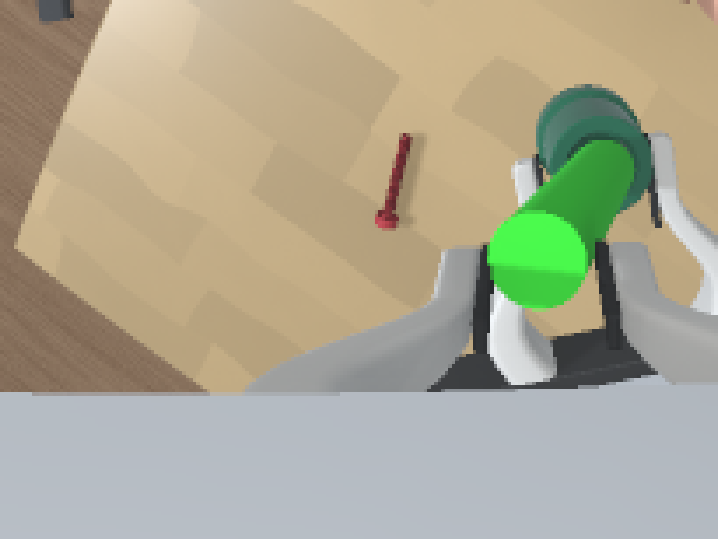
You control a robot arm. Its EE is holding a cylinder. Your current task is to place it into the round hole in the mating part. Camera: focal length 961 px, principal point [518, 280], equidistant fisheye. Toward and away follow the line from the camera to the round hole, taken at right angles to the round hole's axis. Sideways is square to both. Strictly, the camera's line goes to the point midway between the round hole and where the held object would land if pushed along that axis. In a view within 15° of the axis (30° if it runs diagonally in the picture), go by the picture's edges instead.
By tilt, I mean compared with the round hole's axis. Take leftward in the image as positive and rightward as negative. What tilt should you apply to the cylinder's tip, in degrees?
9°

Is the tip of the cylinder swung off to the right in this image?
Yes.

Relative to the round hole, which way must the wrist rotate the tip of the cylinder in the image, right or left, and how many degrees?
Left, 9 degrees

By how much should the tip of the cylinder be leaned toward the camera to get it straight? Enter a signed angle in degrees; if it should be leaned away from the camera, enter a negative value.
11°

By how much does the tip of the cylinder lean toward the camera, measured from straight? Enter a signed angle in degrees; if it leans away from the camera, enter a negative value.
-11°
